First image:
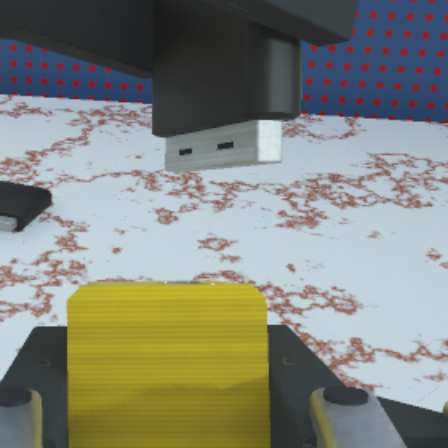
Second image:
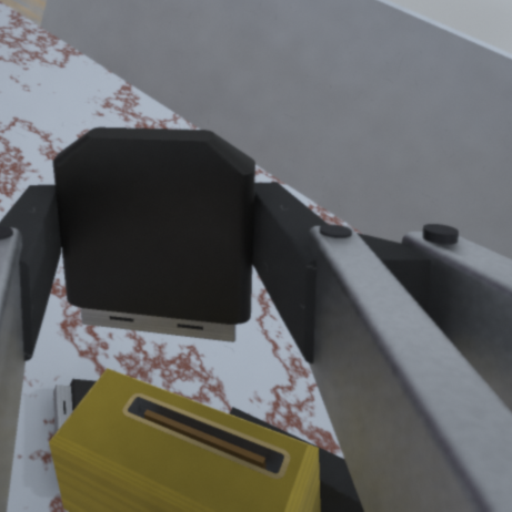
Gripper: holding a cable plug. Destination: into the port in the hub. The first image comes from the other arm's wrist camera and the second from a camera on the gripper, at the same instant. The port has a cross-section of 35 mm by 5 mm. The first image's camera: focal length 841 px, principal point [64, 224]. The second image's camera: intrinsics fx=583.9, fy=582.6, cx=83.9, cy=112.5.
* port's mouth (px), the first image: [184, 282]
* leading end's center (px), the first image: [217, 167]
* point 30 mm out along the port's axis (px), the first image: [179, 87]
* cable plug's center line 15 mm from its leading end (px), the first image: [217, 77]
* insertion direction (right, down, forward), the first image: [0.01, 1.00, -0.06]
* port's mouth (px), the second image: [200, 431]
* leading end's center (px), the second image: [157, 326]
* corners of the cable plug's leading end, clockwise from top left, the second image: [86, 311], [236, 328], [235, 343], [81, 325]
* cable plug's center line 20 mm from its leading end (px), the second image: [154, 251]
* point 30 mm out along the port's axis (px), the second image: [187, 318]
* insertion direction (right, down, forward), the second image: [0.15, 0.94, 0.32]
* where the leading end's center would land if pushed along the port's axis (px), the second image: [166, 391]
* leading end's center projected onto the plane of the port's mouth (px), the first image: [219, 281]
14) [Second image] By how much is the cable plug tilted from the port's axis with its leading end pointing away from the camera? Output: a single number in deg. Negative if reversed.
+1
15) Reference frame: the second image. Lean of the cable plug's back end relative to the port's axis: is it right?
yes
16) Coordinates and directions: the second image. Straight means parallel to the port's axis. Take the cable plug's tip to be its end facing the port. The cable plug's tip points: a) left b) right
a
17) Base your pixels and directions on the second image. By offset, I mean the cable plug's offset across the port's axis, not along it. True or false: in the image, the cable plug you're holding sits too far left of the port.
True
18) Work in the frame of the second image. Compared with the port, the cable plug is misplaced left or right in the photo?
Left
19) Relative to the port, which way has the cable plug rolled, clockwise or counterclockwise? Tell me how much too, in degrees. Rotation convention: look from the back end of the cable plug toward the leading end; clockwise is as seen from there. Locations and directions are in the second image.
20 deg counterclockwise
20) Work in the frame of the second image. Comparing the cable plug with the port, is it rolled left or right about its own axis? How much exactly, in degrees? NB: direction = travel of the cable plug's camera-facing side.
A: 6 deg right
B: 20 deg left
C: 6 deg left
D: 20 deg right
D
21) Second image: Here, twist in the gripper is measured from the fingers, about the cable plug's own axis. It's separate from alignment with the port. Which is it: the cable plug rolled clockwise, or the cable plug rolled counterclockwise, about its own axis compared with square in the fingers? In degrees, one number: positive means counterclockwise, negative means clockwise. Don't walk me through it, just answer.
-11
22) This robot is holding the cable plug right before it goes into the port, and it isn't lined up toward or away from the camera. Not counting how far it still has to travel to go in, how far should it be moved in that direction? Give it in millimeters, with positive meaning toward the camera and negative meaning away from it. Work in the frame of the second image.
+11.9 mm
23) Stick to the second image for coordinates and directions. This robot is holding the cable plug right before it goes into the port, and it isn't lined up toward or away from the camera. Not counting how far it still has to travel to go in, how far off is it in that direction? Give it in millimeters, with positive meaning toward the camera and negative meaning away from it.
-11.9 mm
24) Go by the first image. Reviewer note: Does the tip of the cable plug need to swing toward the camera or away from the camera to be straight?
The tip needs to swing 4° toward the camera.
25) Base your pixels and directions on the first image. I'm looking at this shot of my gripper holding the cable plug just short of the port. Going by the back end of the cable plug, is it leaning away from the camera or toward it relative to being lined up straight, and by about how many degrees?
Toward the camera, 4°
